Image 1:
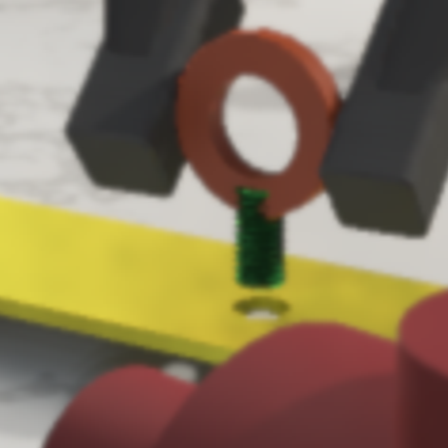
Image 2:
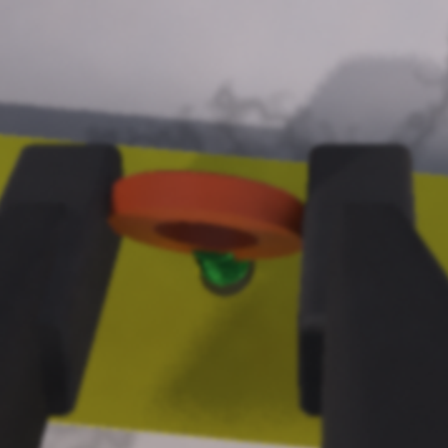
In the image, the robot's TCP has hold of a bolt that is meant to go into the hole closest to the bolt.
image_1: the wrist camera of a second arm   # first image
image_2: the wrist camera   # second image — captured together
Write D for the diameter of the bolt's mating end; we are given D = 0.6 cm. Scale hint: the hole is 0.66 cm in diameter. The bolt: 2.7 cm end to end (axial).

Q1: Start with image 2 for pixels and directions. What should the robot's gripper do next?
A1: It's lined up and straight, so push it straight in.

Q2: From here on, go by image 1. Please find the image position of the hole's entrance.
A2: (261, 306)

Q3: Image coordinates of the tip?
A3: (260, 282)

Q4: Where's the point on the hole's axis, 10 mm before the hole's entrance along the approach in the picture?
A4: (261, 218)

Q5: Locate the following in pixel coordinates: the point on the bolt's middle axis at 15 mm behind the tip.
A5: (259, 146)

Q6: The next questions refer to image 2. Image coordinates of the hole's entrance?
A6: (226, 265)

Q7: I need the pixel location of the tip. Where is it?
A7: (224, 257)

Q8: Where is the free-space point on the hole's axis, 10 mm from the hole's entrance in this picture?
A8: (217, 244)

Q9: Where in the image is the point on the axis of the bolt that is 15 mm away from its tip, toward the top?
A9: (211, 222)

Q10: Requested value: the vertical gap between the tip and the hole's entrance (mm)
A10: 3

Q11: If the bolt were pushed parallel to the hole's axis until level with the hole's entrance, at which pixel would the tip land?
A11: (226, 263)

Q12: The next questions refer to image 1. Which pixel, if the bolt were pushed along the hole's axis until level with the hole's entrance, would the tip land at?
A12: (260, 307)
